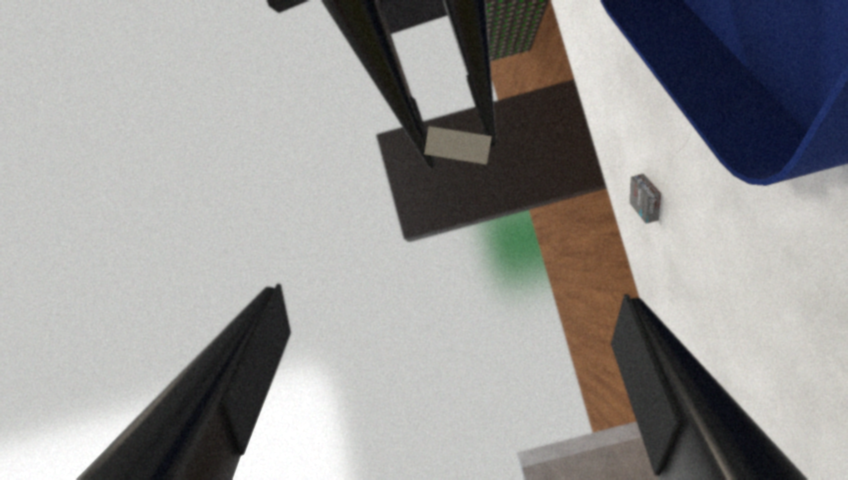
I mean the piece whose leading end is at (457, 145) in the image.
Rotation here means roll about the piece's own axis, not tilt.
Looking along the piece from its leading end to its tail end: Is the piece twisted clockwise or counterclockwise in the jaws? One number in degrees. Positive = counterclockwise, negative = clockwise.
-29
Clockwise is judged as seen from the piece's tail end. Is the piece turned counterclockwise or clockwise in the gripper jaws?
counterclockwise
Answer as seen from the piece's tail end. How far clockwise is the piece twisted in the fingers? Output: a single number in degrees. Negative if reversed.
-29
